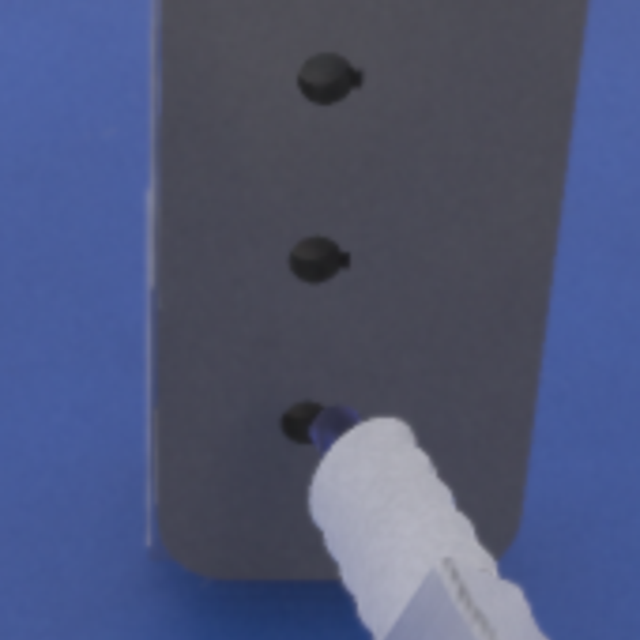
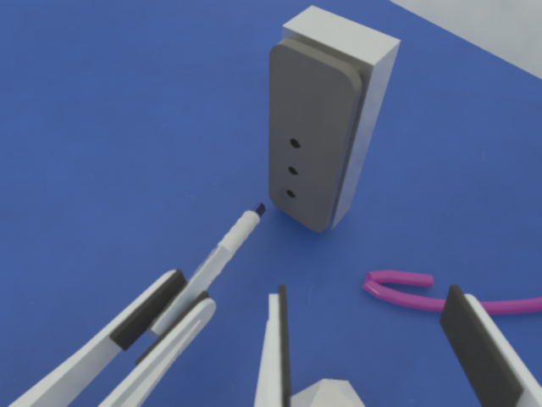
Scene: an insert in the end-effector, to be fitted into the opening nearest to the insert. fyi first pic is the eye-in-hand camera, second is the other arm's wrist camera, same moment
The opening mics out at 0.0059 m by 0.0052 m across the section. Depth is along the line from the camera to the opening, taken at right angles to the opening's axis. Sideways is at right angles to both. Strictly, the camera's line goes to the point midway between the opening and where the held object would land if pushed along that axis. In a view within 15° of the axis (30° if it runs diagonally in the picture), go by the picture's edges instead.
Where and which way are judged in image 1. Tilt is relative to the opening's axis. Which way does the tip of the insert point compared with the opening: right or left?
Left
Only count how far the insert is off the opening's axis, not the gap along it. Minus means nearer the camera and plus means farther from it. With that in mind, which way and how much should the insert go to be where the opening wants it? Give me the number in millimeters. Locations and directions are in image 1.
-3 mm
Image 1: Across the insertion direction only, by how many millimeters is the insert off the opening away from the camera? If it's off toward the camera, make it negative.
+3 mm
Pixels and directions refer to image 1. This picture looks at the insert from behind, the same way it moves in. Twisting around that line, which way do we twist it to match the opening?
Counterclockwise.
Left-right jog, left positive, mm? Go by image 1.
-1 mm
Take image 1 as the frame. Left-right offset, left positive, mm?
1 mm
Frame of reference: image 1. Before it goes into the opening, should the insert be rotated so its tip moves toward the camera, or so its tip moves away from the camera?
It should be rotated so its tip moves toward the camera.
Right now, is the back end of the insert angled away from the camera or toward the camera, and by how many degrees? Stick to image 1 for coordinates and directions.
Toward the camera, 4 degrees
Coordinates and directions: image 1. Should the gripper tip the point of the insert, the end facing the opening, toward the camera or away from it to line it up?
Toward the camera
